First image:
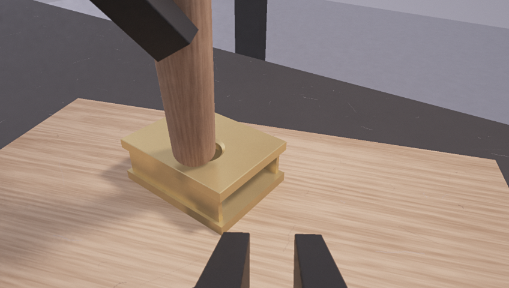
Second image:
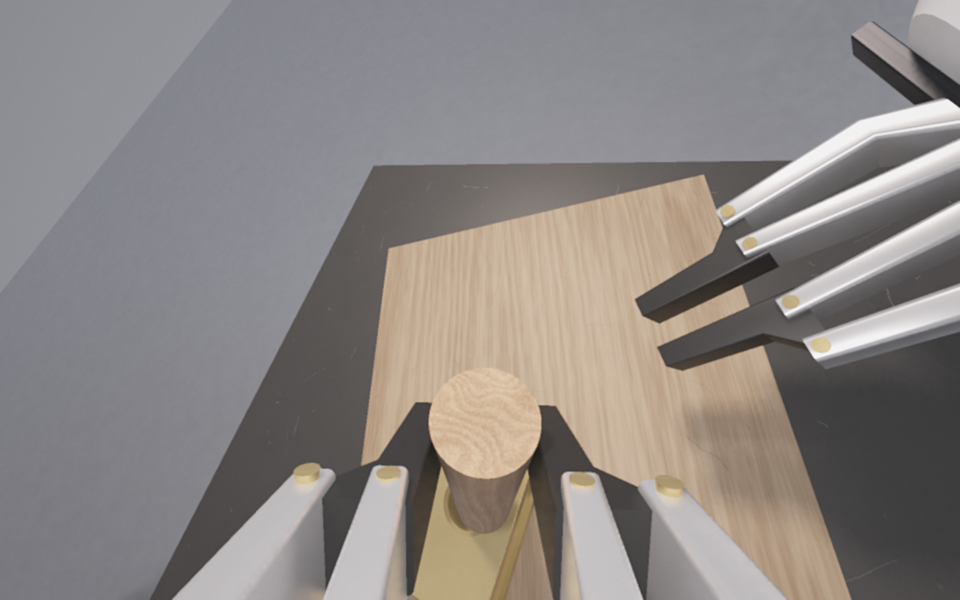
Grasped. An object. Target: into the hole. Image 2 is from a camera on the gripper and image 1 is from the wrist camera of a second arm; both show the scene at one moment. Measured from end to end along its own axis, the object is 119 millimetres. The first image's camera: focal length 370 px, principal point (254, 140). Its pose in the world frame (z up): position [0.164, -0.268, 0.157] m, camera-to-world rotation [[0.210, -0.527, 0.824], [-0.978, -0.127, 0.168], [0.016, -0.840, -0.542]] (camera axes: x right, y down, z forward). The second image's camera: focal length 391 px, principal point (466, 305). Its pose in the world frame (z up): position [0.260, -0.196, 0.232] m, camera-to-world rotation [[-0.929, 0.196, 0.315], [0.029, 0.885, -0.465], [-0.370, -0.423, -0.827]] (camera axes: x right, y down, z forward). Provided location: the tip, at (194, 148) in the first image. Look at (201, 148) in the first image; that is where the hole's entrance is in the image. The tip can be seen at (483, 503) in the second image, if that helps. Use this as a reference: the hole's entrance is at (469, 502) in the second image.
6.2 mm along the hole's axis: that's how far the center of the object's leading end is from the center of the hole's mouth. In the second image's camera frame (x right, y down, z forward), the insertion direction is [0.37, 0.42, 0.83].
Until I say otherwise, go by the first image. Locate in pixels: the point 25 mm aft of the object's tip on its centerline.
(191, 121)
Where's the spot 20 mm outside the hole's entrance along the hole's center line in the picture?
(199, 119)
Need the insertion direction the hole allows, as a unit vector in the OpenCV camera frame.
[-0.02, 0.84, 0.54]
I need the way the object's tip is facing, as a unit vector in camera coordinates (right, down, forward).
[-0.07, 0.59, 0.81]
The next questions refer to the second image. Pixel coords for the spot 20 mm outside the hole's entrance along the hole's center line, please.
(453, 502)
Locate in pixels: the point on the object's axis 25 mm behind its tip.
(483, 494)
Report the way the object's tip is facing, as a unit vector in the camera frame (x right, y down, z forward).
[0.03, 0.57, 0.82]
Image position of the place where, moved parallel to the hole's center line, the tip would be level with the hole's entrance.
(488, 503)
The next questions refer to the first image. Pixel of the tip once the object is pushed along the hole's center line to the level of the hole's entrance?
(194, 157)
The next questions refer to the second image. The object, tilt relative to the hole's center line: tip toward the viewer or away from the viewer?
away
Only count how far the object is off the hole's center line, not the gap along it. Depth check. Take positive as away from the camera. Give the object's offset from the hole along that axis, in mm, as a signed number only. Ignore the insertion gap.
-9.5
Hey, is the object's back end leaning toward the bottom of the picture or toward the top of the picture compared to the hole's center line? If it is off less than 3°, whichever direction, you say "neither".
up
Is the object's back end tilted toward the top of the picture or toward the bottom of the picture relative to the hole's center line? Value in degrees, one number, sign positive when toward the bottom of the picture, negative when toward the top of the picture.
-8
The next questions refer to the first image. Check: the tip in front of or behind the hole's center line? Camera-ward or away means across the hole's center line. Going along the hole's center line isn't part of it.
in front
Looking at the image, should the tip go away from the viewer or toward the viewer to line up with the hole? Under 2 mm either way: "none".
away
